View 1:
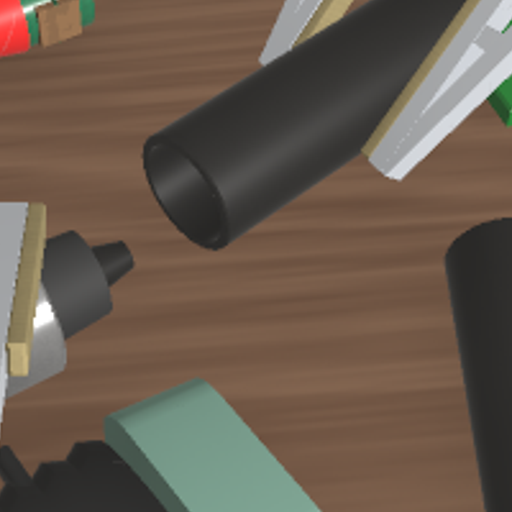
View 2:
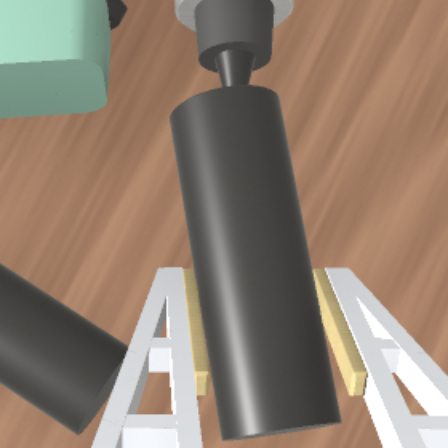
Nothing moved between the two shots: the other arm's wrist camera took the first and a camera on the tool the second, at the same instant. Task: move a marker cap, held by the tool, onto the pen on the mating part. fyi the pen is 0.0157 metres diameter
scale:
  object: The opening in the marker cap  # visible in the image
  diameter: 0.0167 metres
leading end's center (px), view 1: [183, 194]
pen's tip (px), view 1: [126, 254]
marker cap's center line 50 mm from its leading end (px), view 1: [414, 43]
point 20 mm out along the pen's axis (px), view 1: [234, 203]
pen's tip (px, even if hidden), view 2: [235, 90]
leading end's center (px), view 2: [224, 109]
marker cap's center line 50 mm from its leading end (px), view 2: [273, 385]
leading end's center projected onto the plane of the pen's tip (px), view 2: [223, 64]
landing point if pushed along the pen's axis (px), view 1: [133, 217]
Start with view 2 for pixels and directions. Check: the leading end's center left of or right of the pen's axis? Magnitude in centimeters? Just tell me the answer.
left, 0.2 cm
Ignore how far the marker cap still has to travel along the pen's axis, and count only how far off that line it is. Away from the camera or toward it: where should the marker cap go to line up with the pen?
Away from it
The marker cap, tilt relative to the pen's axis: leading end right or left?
left
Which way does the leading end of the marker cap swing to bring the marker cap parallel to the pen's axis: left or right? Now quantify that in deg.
right, 9 degrees
